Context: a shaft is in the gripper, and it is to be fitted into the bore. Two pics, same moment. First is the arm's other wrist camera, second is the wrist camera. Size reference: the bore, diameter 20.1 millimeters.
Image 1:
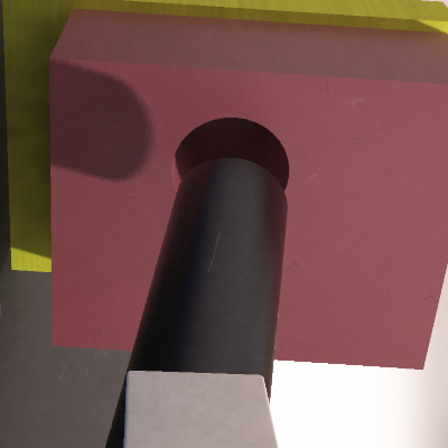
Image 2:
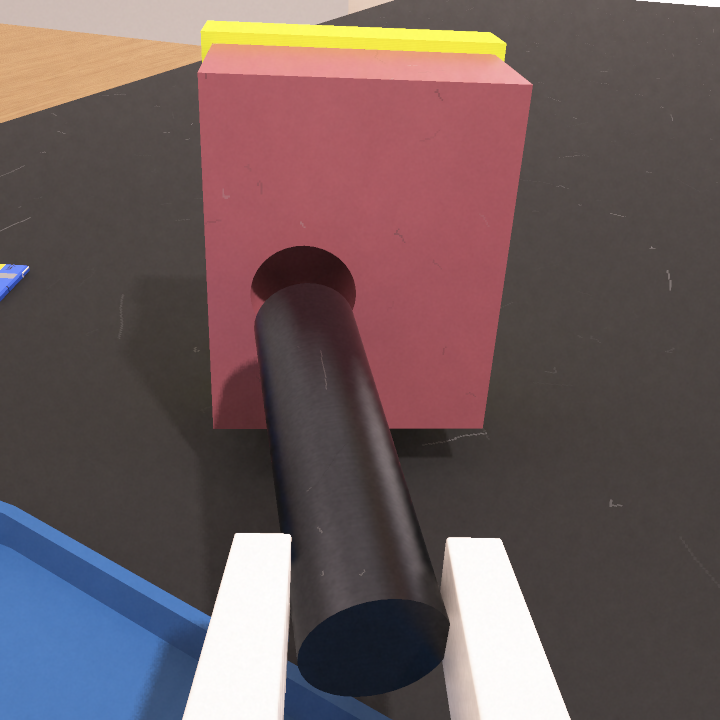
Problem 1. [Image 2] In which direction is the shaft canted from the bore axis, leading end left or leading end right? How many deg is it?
5.8° left

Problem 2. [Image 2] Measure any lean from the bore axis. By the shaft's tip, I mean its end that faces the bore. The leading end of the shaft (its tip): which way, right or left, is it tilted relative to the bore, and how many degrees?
Left, 5.8°

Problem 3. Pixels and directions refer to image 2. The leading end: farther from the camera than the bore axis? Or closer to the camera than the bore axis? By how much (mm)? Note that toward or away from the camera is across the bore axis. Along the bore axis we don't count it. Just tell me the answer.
0 mm

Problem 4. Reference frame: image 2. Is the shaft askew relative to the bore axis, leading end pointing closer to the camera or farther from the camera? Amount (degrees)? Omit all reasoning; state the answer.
6.6° closer

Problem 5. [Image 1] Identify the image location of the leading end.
(231, 206)

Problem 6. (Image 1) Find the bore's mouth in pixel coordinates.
(230, 172)

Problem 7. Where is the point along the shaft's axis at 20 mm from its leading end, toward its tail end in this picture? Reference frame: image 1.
(217, 282)

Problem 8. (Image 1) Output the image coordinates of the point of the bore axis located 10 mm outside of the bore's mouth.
(231, 198)

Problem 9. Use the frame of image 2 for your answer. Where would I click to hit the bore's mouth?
(303, 295)

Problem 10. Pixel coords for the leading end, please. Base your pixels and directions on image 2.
(304, 326)

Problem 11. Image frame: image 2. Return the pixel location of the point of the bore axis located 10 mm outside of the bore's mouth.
(304, 318)

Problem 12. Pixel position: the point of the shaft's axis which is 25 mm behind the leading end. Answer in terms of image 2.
(324, 416)

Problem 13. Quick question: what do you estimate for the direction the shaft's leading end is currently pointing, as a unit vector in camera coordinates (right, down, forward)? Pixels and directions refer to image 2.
[-0.17, -0.58, 0.80]

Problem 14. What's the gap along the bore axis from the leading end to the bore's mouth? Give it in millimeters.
13 mm

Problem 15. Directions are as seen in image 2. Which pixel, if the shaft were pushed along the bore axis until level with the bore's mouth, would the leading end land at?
(303, 295)

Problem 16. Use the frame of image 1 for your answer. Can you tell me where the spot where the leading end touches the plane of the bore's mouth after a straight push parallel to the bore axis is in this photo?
(229, 172)
